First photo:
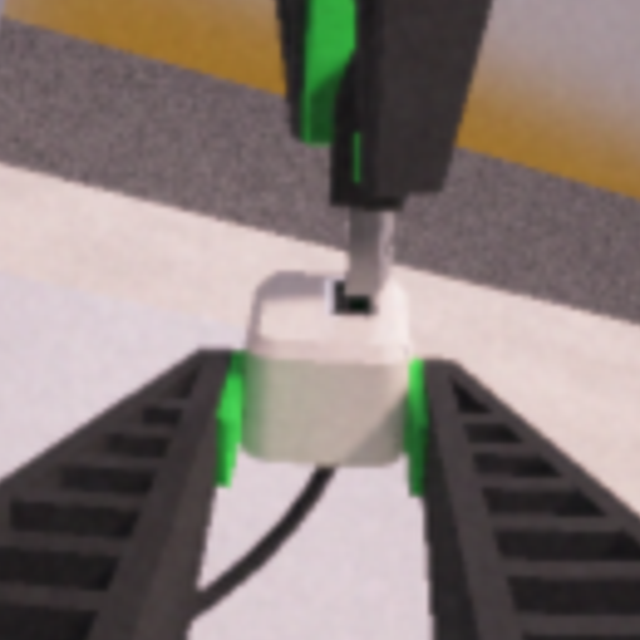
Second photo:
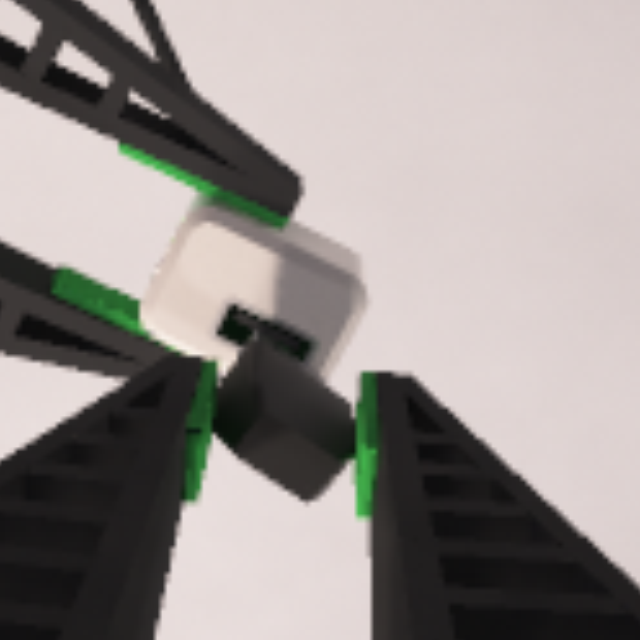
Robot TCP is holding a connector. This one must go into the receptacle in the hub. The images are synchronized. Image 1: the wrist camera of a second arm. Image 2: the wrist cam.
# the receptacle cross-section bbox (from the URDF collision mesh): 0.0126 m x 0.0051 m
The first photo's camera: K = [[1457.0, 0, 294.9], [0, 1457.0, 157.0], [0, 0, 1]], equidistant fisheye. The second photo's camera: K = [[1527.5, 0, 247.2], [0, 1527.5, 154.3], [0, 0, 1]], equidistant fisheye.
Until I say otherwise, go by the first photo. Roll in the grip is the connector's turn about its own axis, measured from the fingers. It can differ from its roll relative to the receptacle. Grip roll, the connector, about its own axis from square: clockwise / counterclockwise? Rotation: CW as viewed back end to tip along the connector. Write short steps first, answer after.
Across its tip, its midline runs from [351, 283] to [385, 286]
Square in the fingers, that would run from [352, 285] to [383, 283]
So it's rolled about 32° clockwise
Answer: clockwise

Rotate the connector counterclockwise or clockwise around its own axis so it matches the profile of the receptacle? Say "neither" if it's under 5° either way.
counterclockwise

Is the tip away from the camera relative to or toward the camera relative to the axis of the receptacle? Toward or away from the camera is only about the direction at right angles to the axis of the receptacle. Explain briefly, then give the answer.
The first photo: tip at [368, 284], receptacle at [351, 297]
The second photo: tip at [281, 366], receptacle at [264, 338]
Let g be the gap along the axis, d the offset away from the first photo's camera, and s the offset to the right in the first photo
s ≈ 2.2 mm
In the first photo it looks 1.9 mm out along the axis: 0.93 g + 0.36 d = 1.9
In the second photo it looks 2.9 mm across the axis (right is positive): 0.94 d - 0.33 s = 2.9
Solving: g = 0.5 mm, d = 3.9 mm
Answer: away

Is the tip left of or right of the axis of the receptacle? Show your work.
Tip at [368, 284], receptacle at [351, 297]
Gap along the axis ≈ 0.5 mm
Pushed straight in, it lands at [368, 288]
Its miss has a component of 16.3 px right
Scale that way ≈ 7.57 px/mm
Offset = 16.3 / 7.57 = 2.2 mm
Answer: right

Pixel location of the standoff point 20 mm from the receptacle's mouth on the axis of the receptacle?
[359, 150]

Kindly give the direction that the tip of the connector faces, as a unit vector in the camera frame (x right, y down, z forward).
[-0.04, 0.98, 0.21]

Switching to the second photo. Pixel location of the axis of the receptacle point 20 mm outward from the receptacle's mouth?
[256, 387]

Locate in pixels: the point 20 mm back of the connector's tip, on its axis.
[284, 421]

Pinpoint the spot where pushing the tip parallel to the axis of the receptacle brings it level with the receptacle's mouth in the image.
[281, 365]

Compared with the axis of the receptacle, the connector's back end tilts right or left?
right
